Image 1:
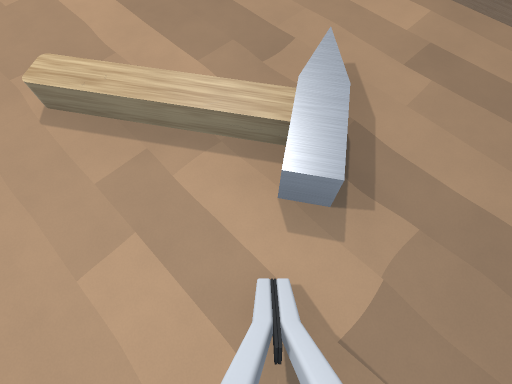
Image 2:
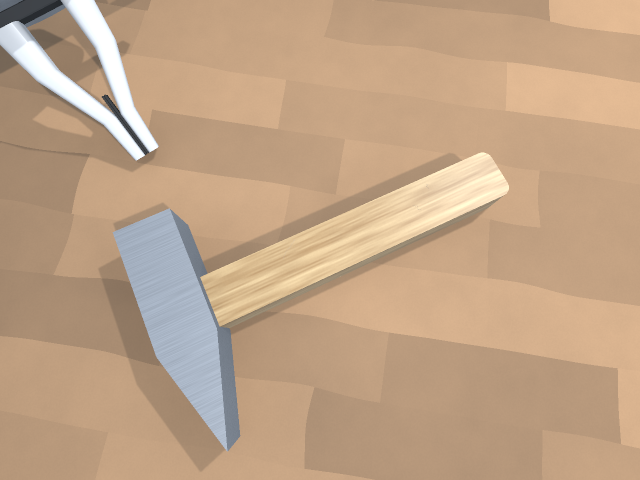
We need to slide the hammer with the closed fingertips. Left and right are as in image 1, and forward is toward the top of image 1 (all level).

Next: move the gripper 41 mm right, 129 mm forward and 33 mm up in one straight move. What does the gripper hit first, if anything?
The hammer
